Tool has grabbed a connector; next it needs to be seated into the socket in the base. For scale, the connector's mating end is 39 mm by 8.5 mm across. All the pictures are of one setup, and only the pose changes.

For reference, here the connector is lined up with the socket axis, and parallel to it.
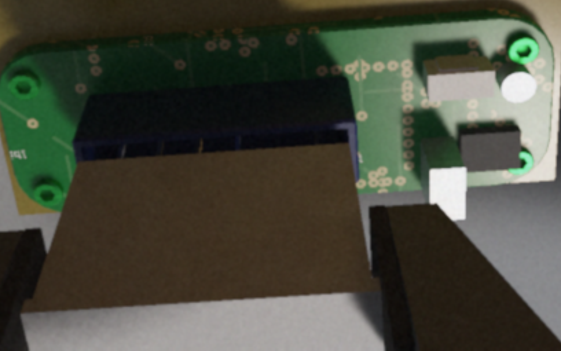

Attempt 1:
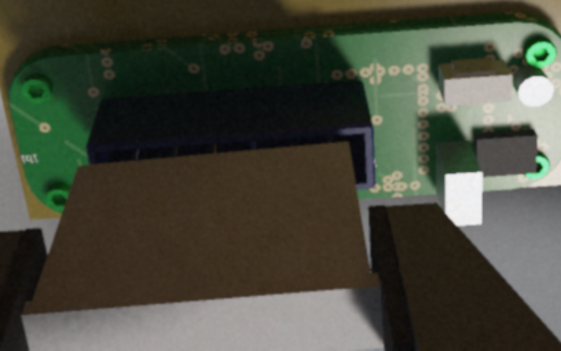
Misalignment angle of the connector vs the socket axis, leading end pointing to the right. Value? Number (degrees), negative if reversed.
0

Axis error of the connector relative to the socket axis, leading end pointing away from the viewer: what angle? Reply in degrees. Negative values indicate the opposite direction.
1

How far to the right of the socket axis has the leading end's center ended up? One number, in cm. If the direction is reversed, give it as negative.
-0.22

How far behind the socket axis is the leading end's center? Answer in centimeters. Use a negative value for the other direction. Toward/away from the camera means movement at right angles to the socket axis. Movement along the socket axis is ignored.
0.04
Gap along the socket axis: 0.18 cm

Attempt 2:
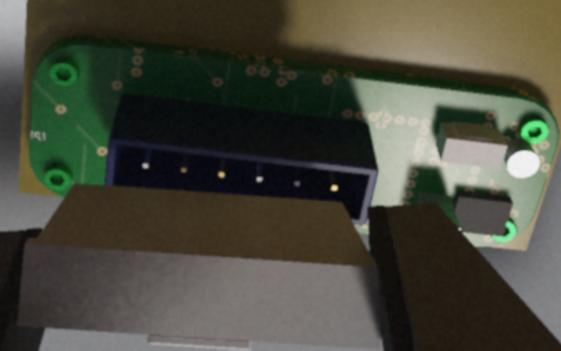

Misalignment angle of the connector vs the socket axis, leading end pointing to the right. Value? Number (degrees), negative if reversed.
-2

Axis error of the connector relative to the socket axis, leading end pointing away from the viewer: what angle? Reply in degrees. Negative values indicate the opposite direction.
24

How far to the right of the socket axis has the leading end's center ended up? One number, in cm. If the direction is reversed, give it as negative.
-0.47
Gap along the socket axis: 0.88 cm

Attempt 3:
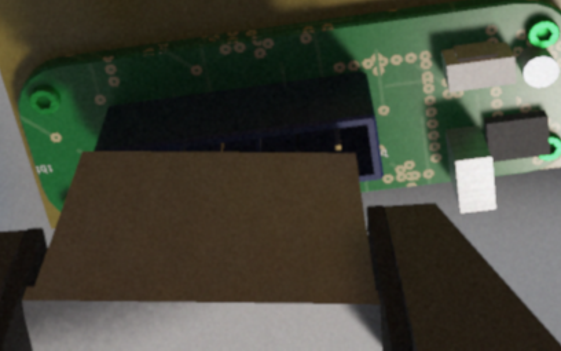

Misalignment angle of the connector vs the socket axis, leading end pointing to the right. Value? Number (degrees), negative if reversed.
0

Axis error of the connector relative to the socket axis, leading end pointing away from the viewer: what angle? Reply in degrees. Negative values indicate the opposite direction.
0

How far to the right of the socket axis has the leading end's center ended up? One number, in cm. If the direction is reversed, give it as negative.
-0.27
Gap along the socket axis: 0.23 cm

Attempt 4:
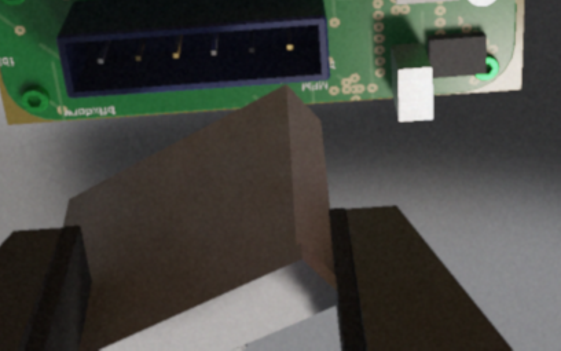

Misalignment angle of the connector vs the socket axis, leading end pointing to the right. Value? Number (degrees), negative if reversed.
-2

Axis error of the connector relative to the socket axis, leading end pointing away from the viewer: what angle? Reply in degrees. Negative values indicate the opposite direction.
-11

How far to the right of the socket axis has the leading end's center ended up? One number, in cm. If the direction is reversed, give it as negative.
0.15

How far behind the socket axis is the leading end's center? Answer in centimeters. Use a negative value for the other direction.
0.83
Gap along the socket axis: 1.40 cm

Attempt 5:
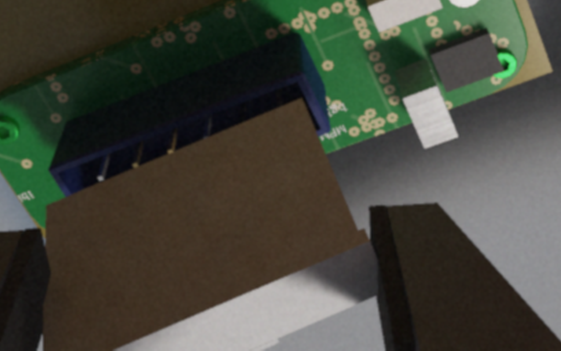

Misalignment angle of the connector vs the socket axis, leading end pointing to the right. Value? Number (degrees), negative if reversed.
-13

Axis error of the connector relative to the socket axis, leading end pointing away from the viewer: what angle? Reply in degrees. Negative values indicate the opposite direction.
-3

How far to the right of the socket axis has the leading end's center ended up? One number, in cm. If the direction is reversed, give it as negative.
0.00

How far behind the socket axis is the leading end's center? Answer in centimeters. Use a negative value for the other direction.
0.00
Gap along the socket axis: 0.45 cm

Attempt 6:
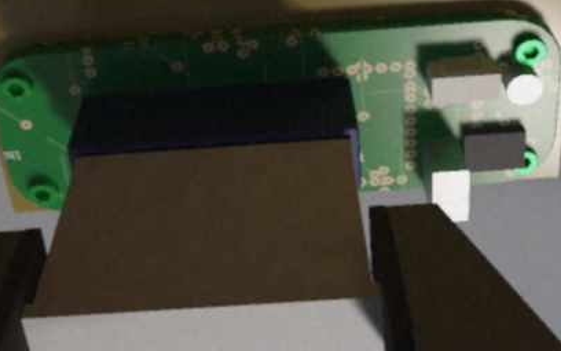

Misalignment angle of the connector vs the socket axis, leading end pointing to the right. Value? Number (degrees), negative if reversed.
0

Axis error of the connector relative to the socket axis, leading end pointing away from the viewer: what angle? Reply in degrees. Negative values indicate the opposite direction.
0

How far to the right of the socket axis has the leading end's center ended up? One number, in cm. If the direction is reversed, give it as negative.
0.00

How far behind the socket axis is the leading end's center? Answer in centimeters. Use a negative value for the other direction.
0.00
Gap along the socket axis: 0.02 cm

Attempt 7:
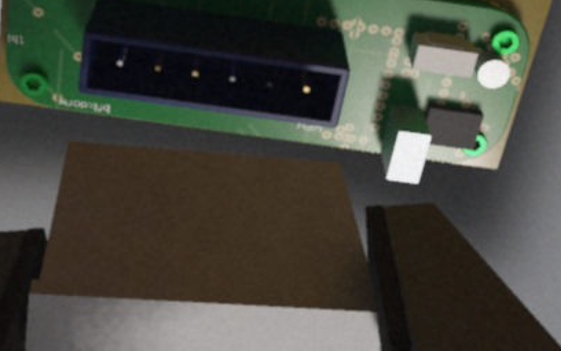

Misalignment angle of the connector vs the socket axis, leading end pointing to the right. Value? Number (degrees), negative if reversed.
-5

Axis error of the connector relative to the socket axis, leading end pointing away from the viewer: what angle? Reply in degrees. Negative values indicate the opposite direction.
0

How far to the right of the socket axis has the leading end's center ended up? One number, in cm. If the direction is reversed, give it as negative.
-0.02

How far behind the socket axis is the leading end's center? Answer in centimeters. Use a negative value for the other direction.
0.70
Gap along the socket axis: 1.40 cm
